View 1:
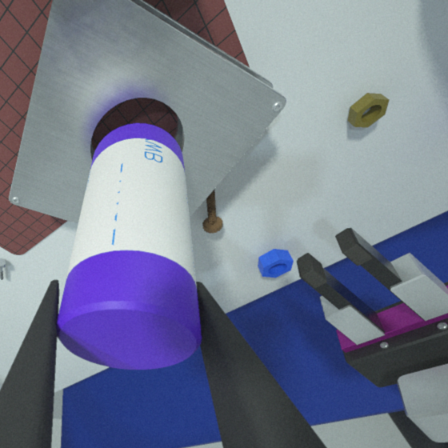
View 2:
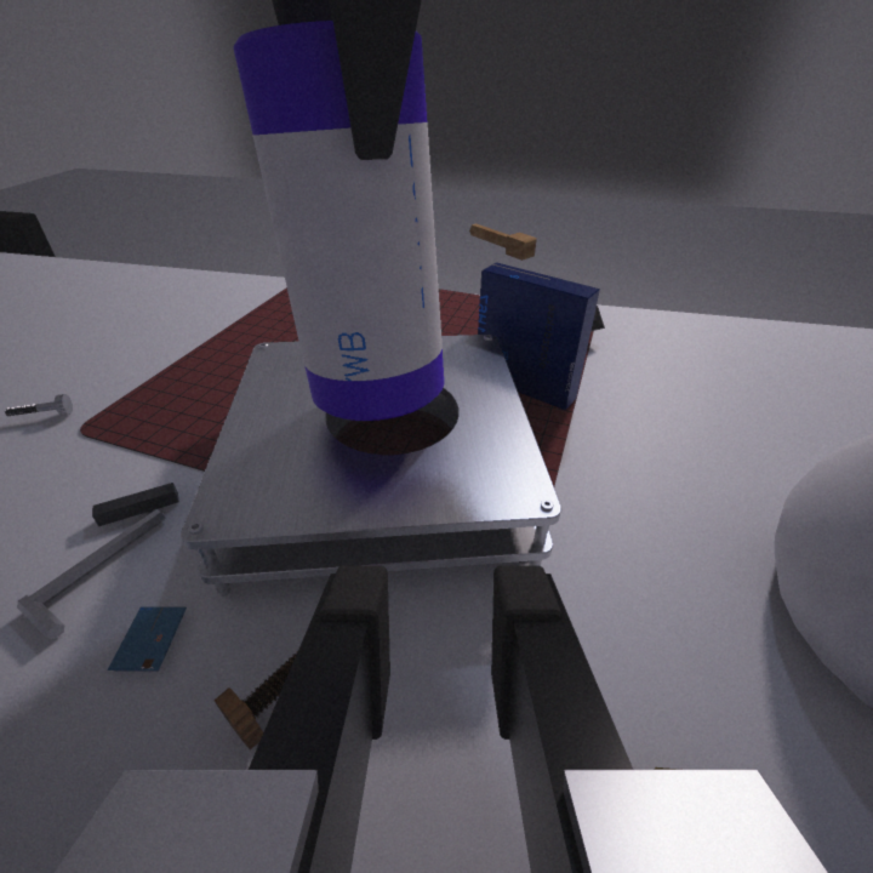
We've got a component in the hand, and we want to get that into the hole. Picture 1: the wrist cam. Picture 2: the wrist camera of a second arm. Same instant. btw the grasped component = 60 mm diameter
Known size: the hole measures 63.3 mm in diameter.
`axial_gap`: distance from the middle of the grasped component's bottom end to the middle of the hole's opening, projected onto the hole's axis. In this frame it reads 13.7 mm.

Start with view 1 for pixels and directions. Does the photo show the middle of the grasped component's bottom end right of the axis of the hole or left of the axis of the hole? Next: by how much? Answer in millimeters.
2.3 mm left

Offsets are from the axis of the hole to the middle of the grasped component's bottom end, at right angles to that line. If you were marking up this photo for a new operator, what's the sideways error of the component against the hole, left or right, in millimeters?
Left, 2.3 mm

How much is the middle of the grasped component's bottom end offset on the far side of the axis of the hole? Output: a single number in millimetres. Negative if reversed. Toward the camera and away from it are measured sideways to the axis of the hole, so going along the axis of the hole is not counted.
5.2
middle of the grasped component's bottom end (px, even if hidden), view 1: (137, 168)
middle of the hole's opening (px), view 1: (136, 149)
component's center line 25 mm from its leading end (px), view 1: (135, 191)
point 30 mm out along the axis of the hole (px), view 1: (142, 175)
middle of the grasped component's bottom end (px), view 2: (379, 389)
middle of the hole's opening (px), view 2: (392, 410)
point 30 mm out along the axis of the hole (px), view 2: (389, 356)
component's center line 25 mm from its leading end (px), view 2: (371, 337)
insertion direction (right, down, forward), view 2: [-0.01, 0.78, 0.62]
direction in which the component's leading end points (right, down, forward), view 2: [0.06, 0.85, 0.52]
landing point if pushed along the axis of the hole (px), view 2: (381, 413)
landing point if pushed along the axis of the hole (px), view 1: (134, 157)

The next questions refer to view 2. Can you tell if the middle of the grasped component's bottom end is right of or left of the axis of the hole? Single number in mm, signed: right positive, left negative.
-5.6

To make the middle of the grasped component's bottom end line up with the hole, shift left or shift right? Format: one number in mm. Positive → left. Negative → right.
-5.6

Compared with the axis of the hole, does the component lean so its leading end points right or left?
right
